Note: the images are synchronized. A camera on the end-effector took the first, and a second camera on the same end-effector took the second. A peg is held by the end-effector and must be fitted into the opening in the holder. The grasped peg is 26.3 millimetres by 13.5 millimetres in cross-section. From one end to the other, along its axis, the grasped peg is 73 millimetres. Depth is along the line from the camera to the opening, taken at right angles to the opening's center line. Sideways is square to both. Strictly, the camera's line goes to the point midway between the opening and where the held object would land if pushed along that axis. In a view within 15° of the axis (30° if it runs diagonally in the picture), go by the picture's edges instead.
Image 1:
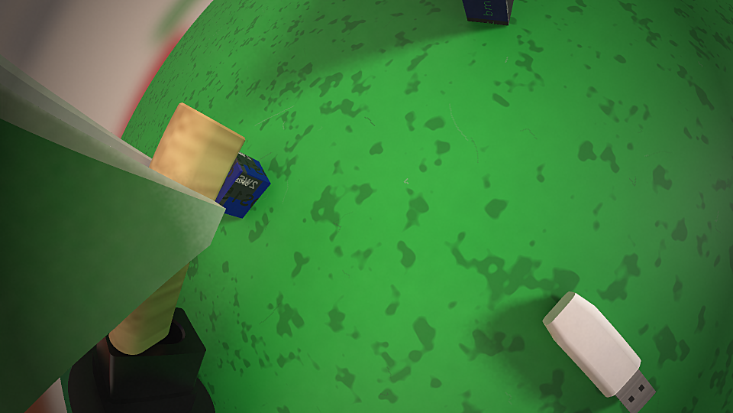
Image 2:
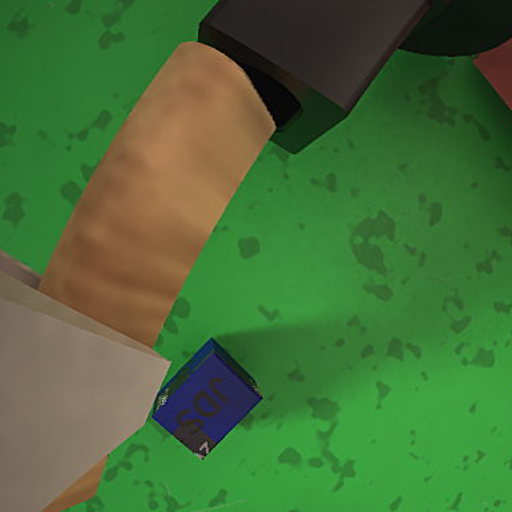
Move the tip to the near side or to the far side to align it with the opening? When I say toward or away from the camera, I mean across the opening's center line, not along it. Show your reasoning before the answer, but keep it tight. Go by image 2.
Image 2: tip at [231, 87], opening at [256, 100]
Image 1: tip at [140, 333], opening at [151, 328]
Let g be the gap along the axis, d the offset away from image 2's camera, and s the offset to the right in image 2
s ≈ -4.8 mm
In image 2 it looks 0.4 mm out along the axis: 0.96 g + 0.29 d + 0.01 s = 0.4
In image 1 it looks -3.7 mm across the axis (right is positive): 0.93 d - 0.37 s = -3.7
Solving: g = 2.2 mm, d = -5.9 mm
Final answer: far side
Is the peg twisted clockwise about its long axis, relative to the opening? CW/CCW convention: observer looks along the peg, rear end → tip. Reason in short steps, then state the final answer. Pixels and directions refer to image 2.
Across its tip, its midline runs from [203, 77] to [262, 99]
Matched to the opening, that would run from [199, 69] to [263, 107]
So it's rolled about 30° counterclockwise
Final answer: no
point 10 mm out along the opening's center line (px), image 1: [155, 308]
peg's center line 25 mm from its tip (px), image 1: [152, 274]
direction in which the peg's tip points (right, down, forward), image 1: [-0.49, 0.87, 0.00]
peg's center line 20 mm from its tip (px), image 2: [161, 196]
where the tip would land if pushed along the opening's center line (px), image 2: [239, 77]
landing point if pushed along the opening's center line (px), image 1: [139, 337]
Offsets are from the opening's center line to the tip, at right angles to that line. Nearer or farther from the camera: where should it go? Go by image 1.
farther
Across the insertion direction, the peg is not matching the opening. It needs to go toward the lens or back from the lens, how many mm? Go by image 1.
Back from the lens, 6.5 mm.
